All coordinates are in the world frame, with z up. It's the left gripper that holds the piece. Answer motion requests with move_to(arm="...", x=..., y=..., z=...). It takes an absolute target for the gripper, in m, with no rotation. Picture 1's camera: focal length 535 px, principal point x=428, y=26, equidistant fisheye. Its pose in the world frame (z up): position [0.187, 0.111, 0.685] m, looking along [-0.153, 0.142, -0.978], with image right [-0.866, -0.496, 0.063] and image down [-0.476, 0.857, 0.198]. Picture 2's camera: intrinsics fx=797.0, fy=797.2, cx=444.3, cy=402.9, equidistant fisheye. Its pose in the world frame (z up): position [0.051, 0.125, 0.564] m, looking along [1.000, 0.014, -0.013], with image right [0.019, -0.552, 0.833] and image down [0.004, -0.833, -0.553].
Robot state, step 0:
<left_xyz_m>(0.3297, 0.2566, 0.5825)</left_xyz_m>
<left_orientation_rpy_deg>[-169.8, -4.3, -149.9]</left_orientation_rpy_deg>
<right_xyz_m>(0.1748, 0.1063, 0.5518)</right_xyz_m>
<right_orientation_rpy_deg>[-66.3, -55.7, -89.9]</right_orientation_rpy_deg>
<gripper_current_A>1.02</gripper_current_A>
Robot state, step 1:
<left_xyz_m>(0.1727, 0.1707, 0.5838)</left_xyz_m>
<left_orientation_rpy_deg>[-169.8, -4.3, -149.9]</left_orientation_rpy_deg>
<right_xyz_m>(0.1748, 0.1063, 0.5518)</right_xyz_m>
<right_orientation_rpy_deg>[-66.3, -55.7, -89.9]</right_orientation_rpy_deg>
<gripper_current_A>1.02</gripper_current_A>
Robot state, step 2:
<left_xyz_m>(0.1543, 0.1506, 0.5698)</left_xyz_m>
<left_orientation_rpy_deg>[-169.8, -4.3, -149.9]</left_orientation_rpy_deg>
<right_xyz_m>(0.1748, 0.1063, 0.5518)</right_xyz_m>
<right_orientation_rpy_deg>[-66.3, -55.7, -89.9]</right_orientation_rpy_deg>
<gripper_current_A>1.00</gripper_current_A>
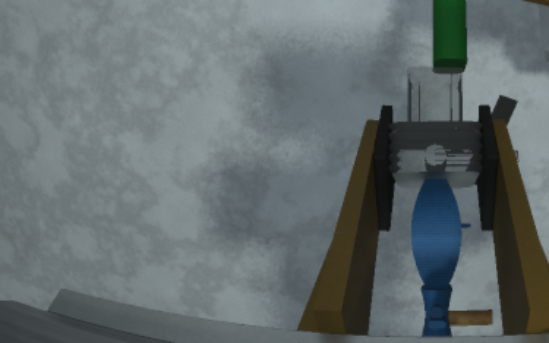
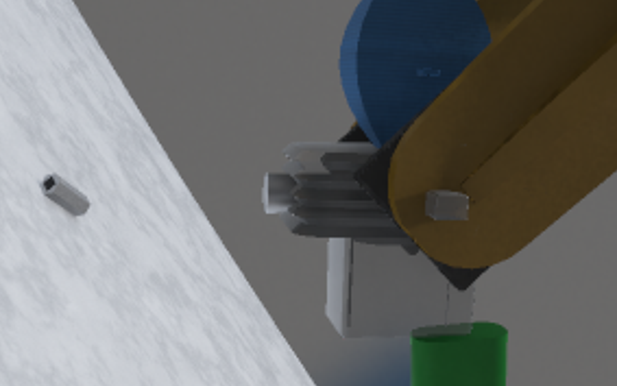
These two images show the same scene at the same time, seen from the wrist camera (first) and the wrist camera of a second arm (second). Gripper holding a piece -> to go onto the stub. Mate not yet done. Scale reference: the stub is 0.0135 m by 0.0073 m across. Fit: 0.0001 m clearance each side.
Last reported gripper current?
1.00 A
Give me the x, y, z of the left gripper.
(0.1543, 0.1506, 0.5698)
